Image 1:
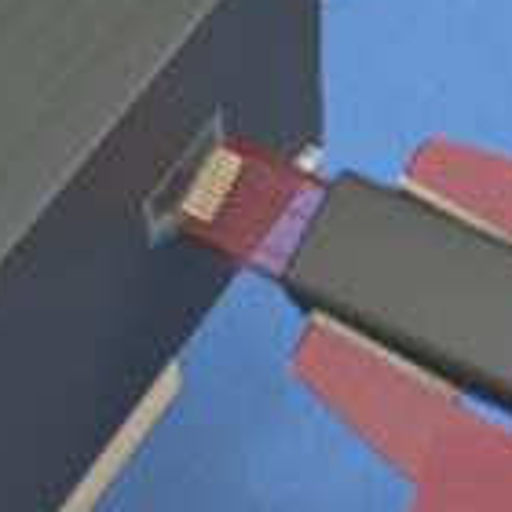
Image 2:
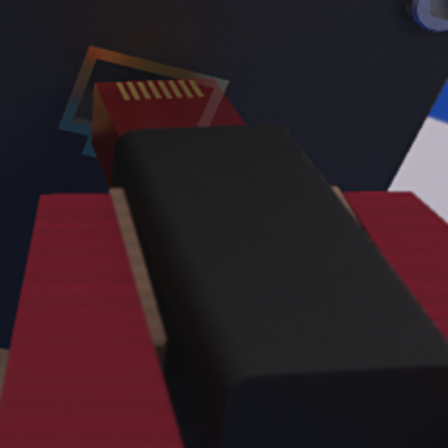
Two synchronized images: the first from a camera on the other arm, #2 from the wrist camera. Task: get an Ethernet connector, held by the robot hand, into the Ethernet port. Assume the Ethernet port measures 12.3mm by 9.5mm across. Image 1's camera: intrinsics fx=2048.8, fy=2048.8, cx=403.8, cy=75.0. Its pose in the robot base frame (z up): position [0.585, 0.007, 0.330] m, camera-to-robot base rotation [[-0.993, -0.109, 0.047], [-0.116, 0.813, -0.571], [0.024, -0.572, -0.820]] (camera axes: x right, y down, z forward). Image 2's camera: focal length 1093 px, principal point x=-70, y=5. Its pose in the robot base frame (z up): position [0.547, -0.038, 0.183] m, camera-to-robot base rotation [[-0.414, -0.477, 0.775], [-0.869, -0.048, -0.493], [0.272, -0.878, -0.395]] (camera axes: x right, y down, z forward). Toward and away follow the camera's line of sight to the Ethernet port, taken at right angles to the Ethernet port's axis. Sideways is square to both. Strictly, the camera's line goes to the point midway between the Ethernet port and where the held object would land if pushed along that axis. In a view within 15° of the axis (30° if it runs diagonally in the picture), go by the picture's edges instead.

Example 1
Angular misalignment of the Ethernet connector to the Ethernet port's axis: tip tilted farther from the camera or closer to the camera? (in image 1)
farther
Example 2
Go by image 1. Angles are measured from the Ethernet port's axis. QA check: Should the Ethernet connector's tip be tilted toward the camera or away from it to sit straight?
The tip should be tilted 2° toward the camera.
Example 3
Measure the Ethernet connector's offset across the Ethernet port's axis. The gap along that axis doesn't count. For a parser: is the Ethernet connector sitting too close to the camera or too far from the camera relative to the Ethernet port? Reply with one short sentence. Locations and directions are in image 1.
It is too close to the camera.
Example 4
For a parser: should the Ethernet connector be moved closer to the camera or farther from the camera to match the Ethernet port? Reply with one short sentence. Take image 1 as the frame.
It should be moved farther from the camera.
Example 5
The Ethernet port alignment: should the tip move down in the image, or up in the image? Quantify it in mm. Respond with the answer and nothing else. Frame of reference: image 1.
0 mm
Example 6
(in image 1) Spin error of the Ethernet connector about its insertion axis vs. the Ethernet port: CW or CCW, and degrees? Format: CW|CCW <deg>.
CCW 16
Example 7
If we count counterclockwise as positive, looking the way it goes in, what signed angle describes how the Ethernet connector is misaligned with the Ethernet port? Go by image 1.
16°
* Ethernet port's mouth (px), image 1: x=185, y=180
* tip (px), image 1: x=202, y=185
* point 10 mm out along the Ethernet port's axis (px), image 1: x=260, y=221
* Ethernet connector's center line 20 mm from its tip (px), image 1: x=360, y=259
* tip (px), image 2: x=151, y=110
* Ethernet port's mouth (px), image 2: x=142, y=104
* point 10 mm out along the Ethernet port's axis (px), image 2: x=163, y=159
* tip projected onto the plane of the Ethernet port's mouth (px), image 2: x=146, y=97
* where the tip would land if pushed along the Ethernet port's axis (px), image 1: x=184, y=175
